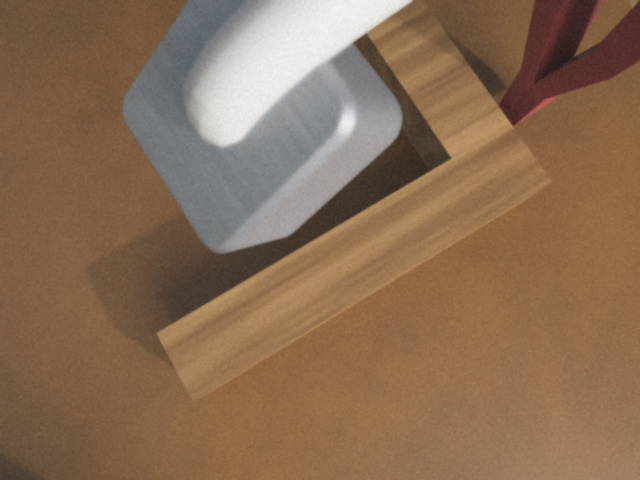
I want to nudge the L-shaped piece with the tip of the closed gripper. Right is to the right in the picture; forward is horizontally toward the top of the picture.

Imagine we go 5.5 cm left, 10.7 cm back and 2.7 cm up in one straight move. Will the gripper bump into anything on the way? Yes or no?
Yes
